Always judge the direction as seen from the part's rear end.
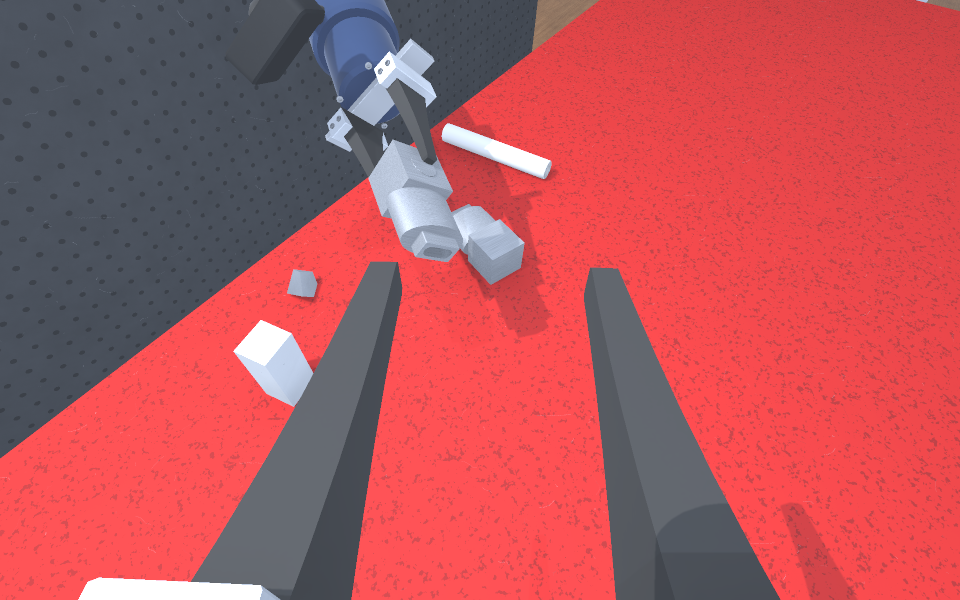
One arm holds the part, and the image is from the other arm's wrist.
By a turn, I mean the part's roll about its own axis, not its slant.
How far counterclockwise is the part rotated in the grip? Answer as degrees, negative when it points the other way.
-11
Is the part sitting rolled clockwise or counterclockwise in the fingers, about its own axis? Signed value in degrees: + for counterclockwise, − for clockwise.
-11
